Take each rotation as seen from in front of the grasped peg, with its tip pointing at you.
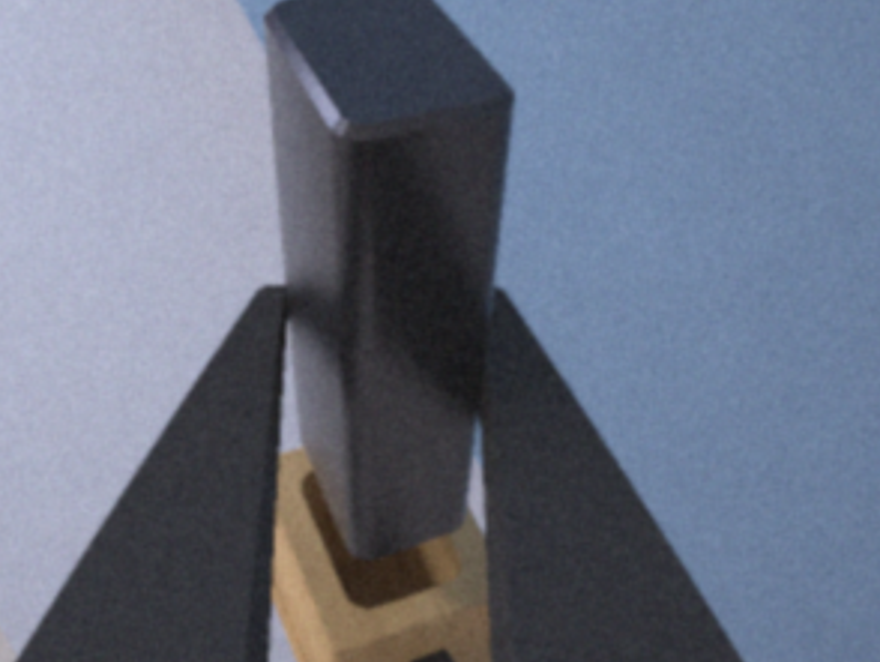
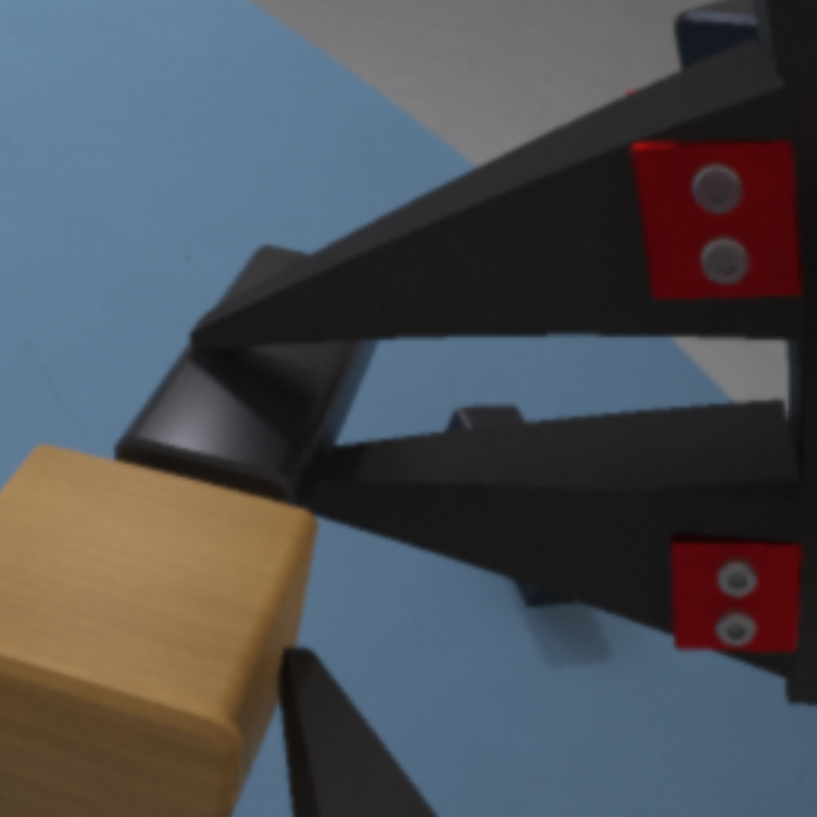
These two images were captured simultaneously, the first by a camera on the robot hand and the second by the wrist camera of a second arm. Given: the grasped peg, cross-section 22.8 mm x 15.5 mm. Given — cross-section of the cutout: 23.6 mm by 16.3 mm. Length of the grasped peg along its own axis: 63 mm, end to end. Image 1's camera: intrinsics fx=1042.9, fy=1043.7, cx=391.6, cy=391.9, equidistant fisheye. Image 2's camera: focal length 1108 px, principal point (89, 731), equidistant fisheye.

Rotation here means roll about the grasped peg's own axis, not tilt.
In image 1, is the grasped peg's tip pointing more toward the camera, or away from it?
Away
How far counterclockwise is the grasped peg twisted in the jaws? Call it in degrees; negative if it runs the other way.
-22
